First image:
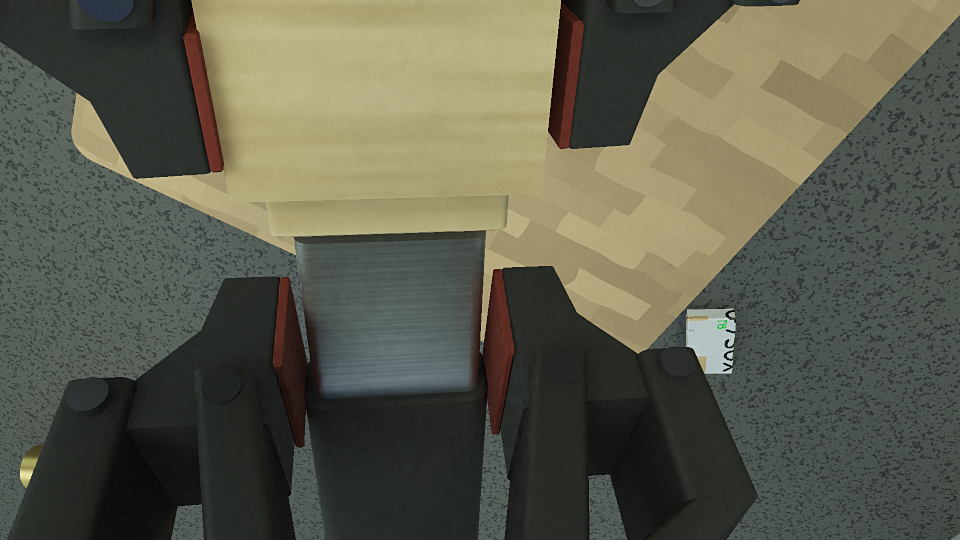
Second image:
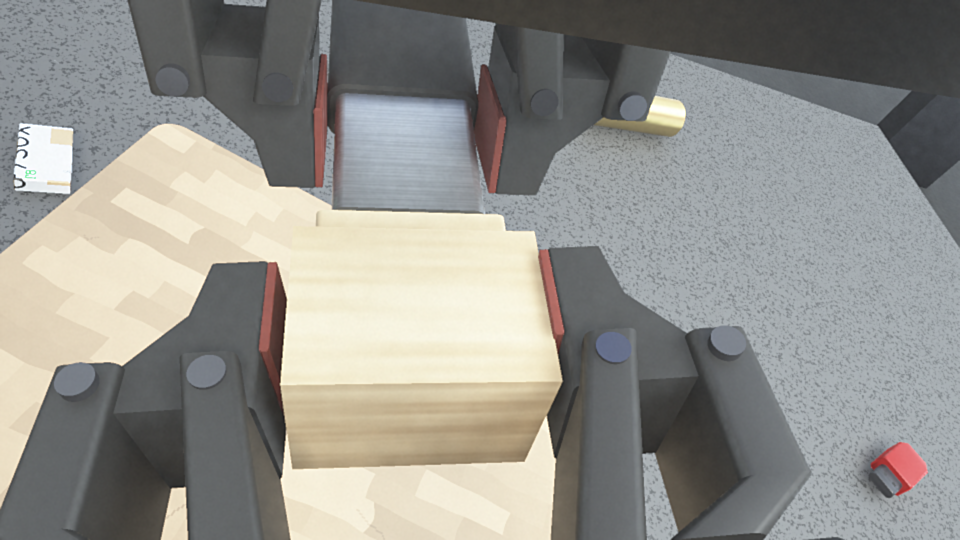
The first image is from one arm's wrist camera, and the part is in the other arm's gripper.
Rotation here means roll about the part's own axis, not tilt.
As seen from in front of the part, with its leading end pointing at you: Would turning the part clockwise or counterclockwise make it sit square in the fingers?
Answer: Clockwise

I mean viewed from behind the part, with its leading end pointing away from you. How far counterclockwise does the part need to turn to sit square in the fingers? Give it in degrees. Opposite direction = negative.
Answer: 6

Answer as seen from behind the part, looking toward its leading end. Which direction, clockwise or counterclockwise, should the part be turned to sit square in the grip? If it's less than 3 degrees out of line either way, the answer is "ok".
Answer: Counterclockwise
